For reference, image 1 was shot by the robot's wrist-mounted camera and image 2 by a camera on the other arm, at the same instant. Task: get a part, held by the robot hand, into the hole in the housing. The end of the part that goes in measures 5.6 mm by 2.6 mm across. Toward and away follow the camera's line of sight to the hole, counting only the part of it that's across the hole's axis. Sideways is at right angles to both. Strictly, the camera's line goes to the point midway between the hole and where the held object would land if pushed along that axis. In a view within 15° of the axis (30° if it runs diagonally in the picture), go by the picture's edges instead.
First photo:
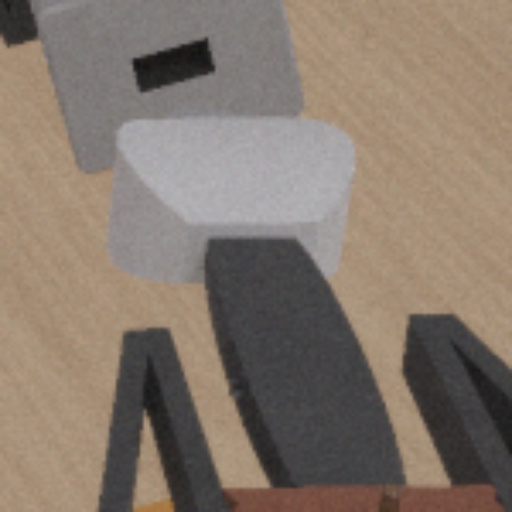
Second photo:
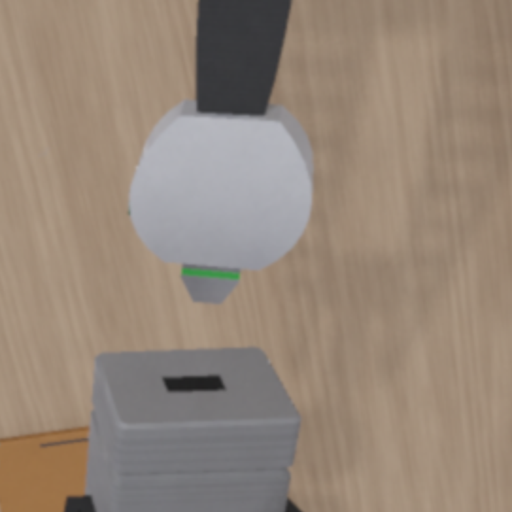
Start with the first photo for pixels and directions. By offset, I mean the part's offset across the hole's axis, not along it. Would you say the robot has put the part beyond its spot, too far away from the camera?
No

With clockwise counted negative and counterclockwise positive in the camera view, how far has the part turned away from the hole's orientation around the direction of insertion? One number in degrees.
-18°

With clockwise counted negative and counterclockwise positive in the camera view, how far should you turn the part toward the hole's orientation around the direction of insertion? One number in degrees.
+18°

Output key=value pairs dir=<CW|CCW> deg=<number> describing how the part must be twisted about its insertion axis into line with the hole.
dir=CCW deg=18
